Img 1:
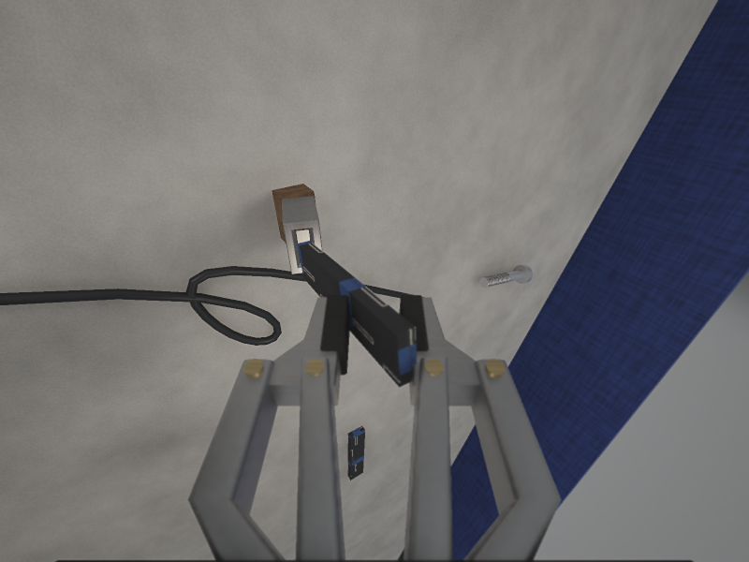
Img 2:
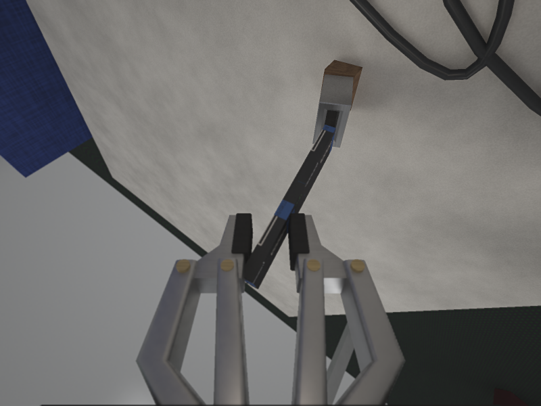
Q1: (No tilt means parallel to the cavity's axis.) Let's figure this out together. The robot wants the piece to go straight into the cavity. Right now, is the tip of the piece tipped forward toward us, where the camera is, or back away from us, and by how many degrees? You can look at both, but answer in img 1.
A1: Back away from us, 10.8 degrees.
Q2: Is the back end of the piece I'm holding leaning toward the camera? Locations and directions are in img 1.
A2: Yes.
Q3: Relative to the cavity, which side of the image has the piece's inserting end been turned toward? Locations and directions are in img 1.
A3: Left
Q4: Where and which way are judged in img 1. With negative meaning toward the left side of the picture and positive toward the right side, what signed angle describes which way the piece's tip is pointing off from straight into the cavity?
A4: -15.3°
